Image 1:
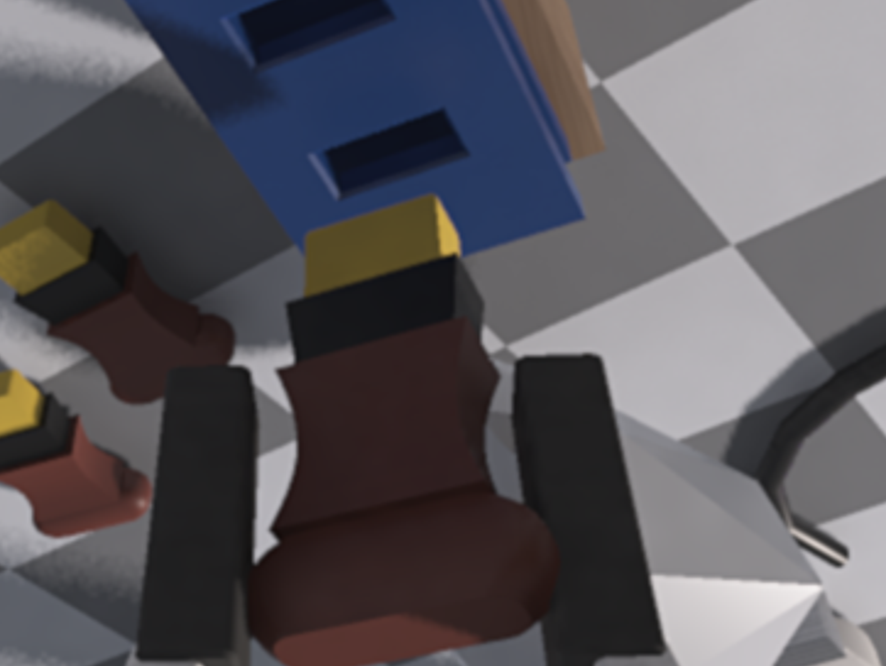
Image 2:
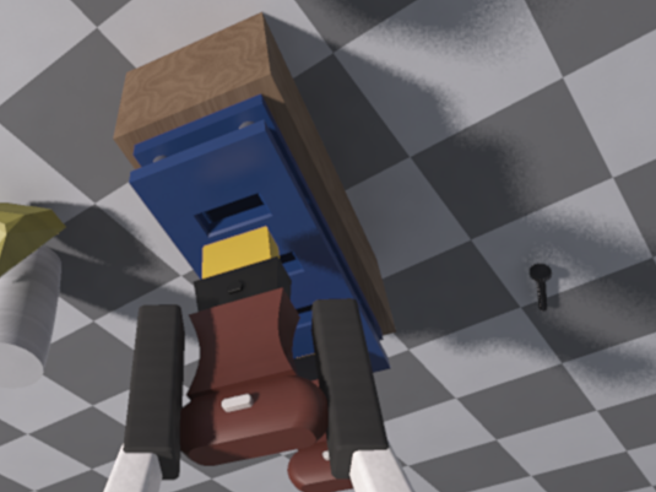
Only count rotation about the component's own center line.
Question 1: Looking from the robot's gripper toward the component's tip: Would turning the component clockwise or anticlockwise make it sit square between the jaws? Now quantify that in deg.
clockwise, 21 degrees
